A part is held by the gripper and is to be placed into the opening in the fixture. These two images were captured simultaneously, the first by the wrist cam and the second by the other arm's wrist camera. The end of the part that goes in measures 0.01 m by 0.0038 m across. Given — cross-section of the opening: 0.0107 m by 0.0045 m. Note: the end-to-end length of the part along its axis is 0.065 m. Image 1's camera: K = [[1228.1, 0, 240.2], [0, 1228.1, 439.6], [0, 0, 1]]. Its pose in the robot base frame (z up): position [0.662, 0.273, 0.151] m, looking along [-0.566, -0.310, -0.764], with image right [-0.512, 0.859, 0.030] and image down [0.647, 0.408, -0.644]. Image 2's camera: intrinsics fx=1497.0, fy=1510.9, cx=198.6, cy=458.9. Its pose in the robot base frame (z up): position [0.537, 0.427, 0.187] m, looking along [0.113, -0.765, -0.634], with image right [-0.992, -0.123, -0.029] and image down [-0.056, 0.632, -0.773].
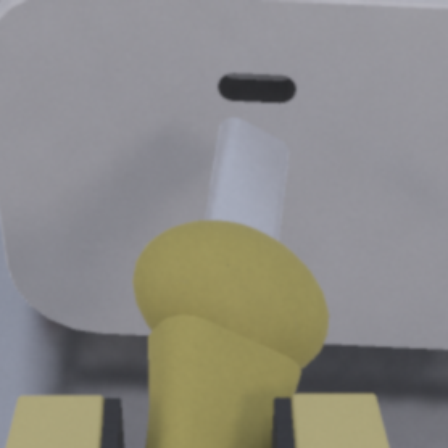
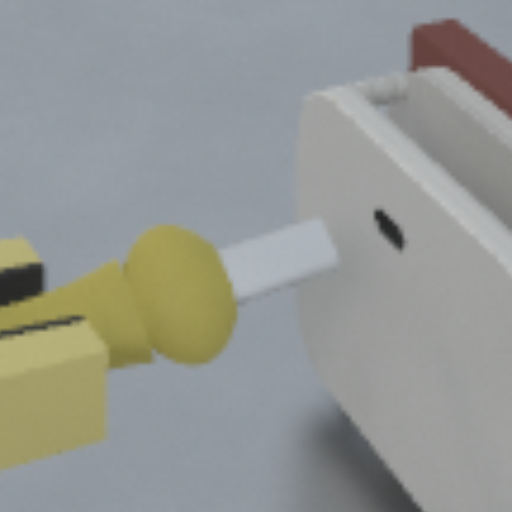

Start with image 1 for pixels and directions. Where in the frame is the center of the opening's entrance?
[256, 88]
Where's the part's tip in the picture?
[254, 138]
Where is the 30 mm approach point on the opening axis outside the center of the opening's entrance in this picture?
[250, 233]
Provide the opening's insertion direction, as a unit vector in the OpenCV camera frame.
[0.04, -0.76, 0.64]
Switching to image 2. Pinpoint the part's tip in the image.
[329, 243]
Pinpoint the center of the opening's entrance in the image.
[389, 229]
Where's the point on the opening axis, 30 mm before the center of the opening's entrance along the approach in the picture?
[226, 268]
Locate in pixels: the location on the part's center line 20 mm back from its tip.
[217, 281]
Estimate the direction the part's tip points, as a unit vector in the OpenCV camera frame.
[0.94, -0.33, 0.12]
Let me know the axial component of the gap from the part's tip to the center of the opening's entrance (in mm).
11
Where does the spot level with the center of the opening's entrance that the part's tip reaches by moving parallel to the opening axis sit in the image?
[389, 228]
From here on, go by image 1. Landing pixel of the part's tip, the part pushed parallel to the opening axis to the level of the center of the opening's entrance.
[257, 87]
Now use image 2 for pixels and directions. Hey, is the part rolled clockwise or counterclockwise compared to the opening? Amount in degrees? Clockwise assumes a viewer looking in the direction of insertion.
30° clockwise
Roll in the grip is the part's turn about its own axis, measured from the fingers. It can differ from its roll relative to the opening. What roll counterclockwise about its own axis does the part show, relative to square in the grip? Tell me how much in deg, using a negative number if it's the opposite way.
-30
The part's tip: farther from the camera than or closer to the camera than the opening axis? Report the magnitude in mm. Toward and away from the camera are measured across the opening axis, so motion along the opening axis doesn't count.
0 mm
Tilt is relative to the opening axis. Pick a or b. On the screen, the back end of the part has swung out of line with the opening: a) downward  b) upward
a
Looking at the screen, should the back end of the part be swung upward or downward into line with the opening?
upward
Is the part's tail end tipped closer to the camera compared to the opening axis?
No
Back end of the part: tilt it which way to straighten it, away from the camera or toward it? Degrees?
Toward the camera, 8°
